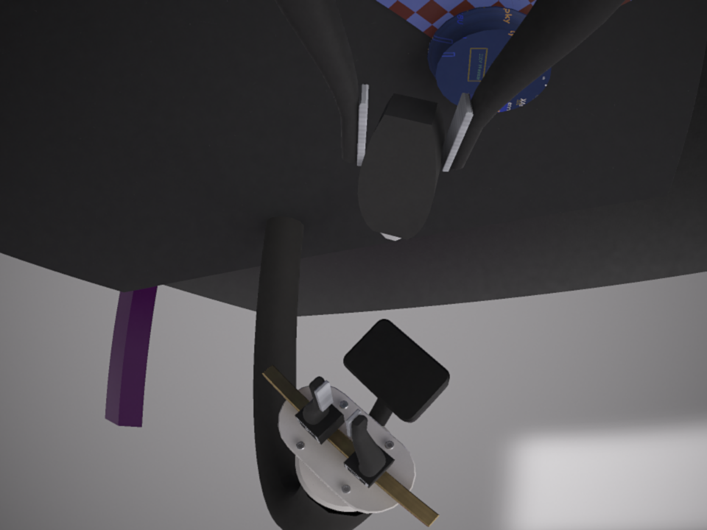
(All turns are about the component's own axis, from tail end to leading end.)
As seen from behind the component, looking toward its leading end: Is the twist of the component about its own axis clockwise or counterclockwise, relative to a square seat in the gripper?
Clockwise
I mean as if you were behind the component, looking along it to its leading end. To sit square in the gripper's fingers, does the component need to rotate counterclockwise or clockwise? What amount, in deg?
Counterclockwise, 15°
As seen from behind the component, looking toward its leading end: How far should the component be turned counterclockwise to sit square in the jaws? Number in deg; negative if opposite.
15
